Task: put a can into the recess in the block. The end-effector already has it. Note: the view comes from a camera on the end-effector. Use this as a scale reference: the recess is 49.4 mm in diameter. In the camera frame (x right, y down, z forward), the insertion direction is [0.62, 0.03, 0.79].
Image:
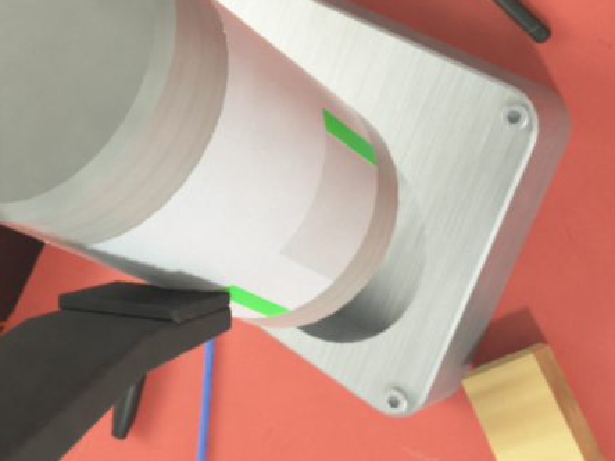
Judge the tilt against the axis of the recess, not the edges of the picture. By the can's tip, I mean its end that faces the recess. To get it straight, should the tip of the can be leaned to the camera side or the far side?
Lean it 6° to the camera side.
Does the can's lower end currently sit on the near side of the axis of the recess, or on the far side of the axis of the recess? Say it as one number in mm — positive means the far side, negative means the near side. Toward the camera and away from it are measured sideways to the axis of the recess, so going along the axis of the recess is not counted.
-18
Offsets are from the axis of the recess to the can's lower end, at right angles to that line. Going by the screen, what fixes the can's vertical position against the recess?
Bring it lower
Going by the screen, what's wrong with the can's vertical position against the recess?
It's high
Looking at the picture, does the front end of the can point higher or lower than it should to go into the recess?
lower
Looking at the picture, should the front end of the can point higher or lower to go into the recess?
higher
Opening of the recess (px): (331, 237)
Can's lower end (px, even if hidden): (294, 211)
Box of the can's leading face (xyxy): [205, 111, 393, 319]
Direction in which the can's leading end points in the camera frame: [0.56, 0.39, 0.73]
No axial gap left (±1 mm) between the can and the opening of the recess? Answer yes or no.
No
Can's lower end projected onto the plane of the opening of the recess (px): (393, 197)
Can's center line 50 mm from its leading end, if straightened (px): (124, 235)
